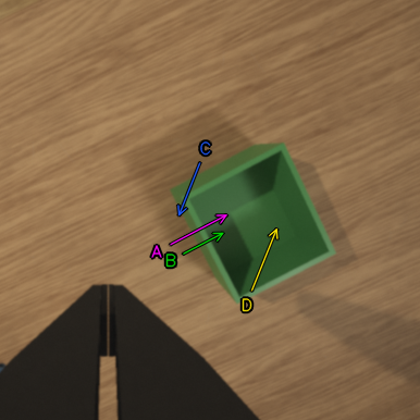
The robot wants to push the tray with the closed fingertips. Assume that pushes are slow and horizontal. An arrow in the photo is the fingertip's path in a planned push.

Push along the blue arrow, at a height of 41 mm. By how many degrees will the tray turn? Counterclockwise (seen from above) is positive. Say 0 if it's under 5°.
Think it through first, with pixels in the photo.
The push goes from [199, 162] to [179, 214].
In the photo, it goes mostly down.
The center of mass is at [244, 217]. Projected to the push's height, it's at [255, 223].
The push's line passes left of the center of mass.
Pushing down, left of the center of mass, turns it counterclockwise.
Answer: 22
